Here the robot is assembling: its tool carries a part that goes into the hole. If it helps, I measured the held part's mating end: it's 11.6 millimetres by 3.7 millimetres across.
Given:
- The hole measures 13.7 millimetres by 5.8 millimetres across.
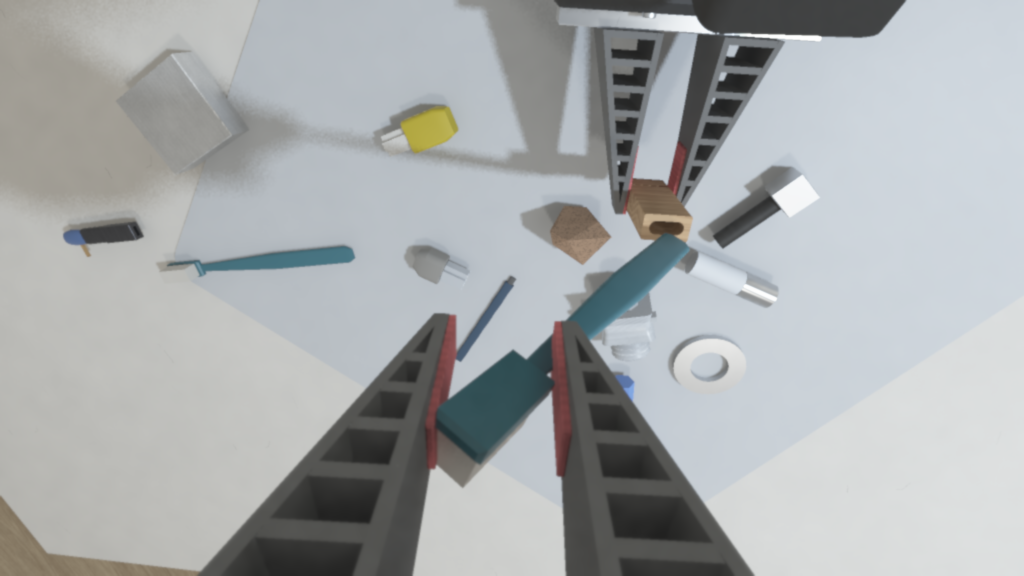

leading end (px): [677, 240]
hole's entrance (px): [666, 228]
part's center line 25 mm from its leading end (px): [659, 257]
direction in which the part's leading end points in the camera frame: [0.52, -0.30, 0.80]
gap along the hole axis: 4.5 mm
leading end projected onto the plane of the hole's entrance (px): [674, 236]
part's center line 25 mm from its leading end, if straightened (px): [697, 270]
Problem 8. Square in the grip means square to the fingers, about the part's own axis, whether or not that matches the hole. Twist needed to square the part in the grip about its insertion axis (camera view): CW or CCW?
CCW
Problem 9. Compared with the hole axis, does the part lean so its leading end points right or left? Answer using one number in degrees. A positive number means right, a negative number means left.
30
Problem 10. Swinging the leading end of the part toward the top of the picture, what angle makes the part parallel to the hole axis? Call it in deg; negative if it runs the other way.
7
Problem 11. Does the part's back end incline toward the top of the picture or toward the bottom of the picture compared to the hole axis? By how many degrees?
7° up
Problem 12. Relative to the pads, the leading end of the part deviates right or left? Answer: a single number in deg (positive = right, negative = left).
31
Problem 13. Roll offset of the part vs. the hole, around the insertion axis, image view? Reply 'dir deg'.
cw 19
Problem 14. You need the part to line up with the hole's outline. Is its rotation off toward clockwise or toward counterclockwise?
It's off toward clockwise.
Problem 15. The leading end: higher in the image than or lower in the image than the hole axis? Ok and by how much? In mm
3.4 mm lower
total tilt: 31°
